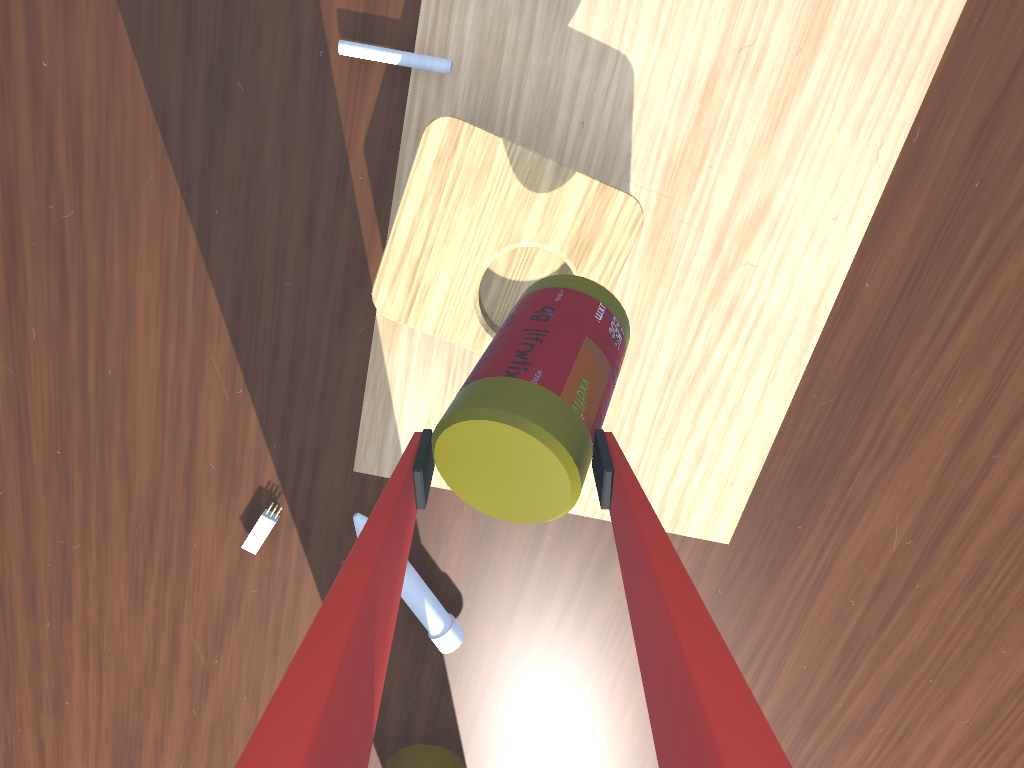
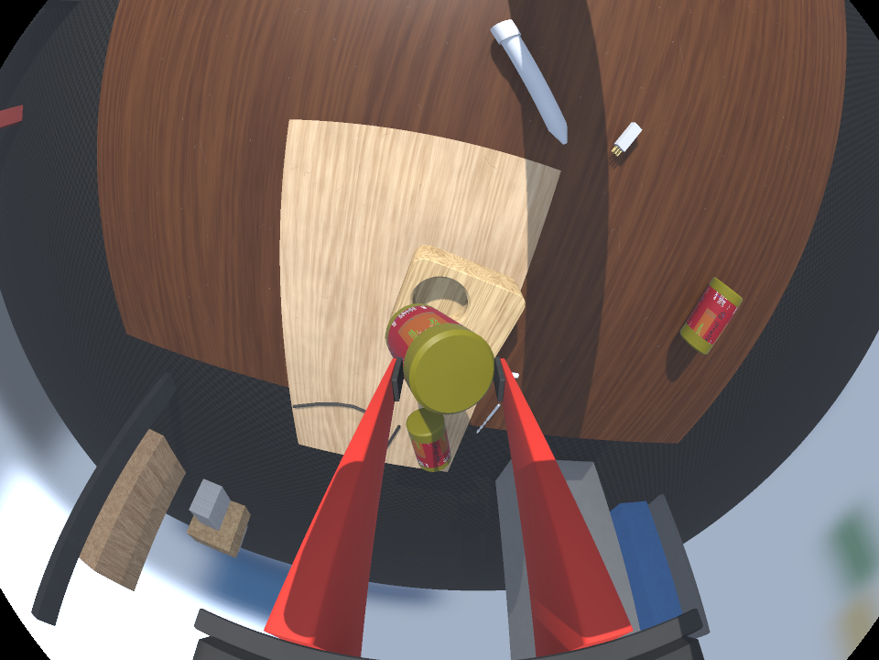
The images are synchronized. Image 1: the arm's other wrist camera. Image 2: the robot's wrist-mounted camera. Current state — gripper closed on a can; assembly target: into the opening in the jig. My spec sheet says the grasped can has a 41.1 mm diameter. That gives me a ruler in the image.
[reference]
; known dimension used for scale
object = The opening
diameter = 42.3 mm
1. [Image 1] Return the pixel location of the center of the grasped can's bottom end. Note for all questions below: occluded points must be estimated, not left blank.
(572, 324)

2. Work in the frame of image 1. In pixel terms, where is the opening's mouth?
(528, 298)

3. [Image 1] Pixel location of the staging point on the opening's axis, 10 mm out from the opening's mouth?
(529, 303)

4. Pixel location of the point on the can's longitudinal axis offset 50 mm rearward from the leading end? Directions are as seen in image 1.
(528, 416)

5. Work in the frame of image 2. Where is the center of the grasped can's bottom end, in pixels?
(416, 334)

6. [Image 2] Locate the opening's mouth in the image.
(439, 304)

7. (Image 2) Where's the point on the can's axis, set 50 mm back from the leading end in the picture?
(439, 359)

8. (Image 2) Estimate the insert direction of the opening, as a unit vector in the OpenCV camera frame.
[0.00, -0.54, 0.84]

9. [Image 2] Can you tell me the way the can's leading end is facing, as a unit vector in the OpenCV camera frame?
[-0.33, -0.23, 0.92]

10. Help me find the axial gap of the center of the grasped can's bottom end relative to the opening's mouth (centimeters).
4.09 cm

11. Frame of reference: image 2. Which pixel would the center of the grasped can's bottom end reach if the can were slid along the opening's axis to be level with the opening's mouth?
(421, 304)

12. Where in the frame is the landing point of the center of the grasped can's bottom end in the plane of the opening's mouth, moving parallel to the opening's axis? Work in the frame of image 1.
(562, 299)

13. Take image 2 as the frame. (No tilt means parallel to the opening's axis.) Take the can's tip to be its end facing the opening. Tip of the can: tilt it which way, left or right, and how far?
17° to the right

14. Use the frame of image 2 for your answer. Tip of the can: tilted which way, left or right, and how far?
17° to the left

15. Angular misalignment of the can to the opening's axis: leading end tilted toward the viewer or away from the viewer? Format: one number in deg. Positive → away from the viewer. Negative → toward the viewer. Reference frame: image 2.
+21

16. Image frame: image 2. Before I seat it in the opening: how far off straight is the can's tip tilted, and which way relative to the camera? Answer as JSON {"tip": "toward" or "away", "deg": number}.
{"tip": "away", "deg": 21}

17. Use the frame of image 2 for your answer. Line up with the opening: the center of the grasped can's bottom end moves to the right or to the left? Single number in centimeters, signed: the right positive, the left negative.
+1.42

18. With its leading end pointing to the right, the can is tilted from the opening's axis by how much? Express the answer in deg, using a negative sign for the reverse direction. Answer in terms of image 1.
+19

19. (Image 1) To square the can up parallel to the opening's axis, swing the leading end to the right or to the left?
Left
